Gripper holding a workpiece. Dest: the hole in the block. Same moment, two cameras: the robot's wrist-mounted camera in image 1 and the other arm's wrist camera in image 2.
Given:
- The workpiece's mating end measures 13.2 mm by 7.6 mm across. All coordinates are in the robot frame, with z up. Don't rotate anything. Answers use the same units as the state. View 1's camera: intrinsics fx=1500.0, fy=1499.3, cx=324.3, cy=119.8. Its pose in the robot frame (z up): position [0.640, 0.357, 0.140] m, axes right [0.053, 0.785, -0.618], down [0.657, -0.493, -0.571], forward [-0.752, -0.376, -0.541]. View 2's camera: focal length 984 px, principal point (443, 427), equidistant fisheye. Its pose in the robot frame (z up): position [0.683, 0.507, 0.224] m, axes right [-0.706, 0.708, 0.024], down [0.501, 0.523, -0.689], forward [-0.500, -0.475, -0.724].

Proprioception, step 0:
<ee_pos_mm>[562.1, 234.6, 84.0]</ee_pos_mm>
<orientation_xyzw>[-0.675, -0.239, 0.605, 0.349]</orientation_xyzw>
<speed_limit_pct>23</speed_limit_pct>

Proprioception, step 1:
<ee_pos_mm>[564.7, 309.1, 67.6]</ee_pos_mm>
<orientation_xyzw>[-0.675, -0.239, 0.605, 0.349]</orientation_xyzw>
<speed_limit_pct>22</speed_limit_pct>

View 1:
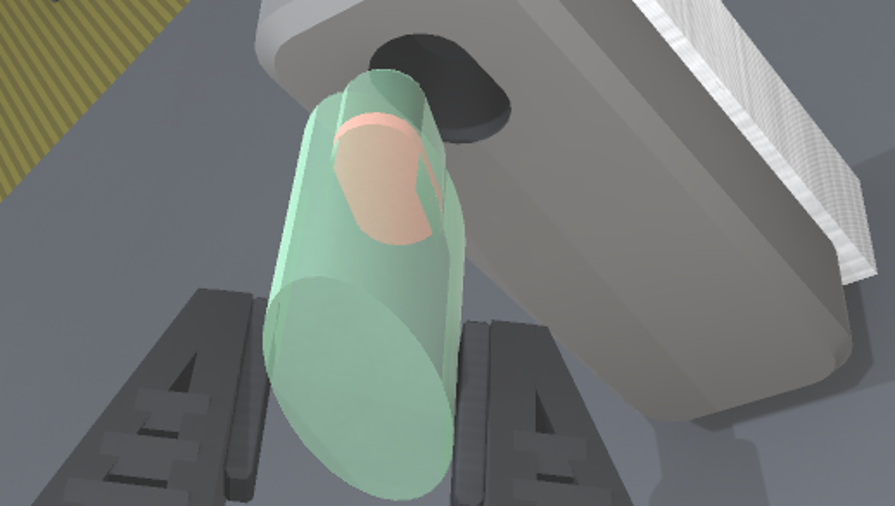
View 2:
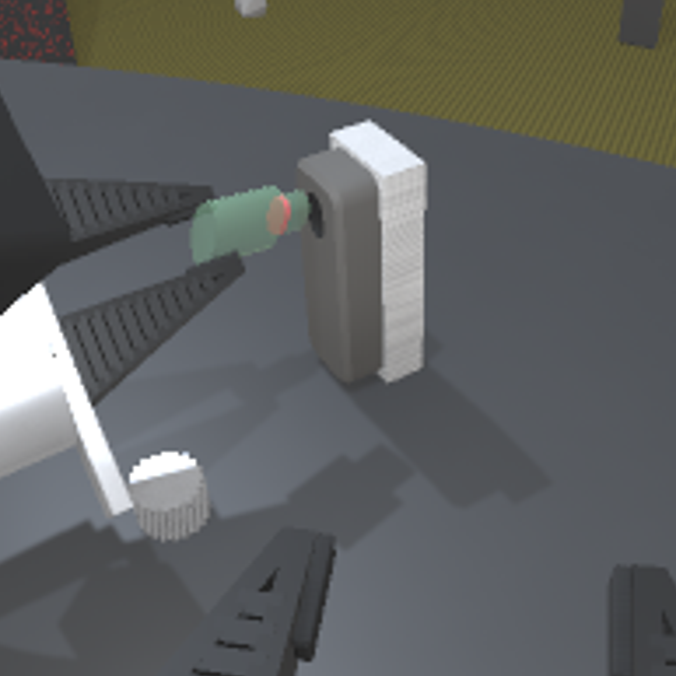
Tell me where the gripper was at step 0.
[562.1, 234.6, 84.0]
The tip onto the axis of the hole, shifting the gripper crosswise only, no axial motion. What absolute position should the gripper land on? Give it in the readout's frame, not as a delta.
[565.5, 313.6, 67.1]
